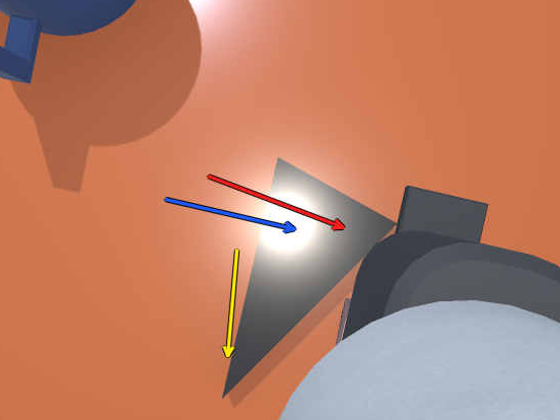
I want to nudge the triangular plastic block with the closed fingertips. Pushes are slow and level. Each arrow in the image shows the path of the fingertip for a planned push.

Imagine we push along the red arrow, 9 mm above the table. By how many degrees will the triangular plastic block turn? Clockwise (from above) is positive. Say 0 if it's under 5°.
42
